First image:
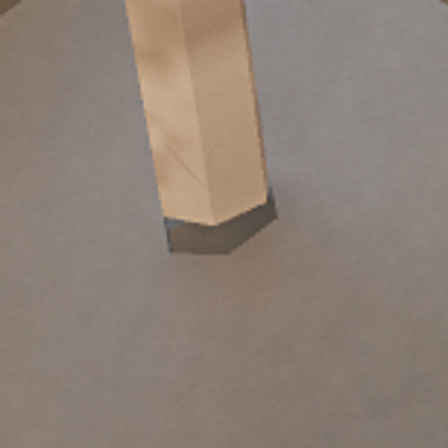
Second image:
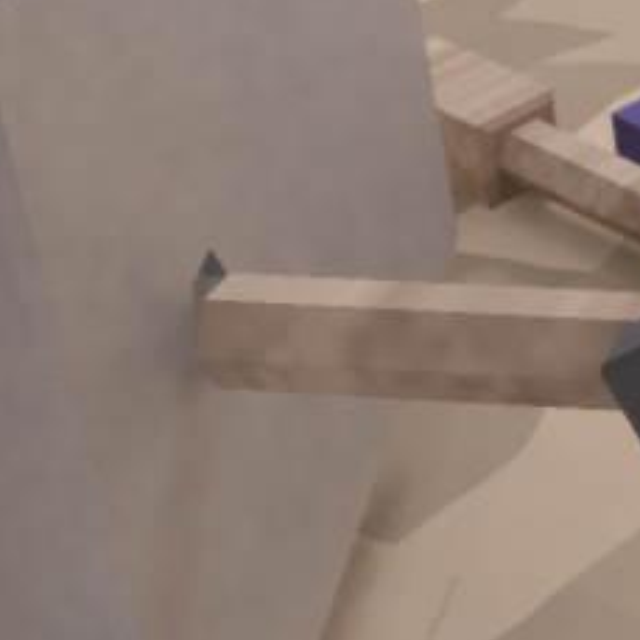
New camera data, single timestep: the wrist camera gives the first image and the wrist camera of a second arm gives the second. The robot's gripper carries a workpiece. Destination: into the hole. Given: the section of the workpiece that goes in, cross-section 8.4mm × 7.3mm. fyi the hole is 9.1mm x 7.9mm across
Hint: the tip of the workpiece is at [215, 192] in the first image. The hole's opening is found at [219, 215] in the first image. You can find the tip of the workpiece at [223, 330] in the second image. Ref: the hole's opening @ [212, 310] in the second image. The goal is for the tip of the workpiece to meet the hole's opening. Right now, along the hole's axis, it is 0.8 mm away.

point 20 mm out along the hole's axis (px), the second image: [482, 296]
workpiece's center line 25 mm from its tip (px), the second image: [549, 347]
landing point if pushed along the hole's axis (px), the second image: [212, 331]
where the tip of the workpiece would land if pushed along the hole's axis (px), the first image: [218, 201]
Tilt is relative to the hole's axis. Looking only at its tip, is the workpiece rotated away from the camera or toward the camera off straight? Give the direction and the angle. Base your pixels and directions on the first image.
Toward the camera, 4°
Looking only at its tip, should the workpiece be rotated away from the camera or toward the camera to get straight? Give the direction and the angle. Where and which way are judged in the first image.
Away from the camera, 4°
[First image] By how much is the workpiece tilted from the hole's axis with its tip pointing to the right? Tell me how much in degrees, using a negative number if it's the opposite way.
-8
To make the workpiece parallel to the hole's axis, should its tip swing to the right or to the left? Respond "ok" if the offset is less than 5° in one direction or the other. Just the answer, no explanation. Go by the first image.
right
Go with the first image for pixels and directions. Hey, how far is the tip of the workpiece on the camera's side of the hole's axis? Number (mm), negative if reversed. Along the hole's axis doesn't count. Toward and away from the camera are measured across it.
-2
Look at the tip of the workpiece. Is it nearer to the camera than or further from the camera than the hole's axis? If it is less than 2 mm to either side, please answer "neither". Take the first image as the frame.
neither
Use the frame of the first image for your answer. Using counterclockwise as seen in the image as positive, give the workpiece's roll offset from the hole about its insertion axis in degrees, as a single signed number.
-6
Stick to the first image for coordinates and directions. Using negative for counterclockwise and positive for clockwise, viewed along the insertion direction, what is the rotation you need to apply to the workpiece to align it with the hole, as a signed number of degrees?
-6°
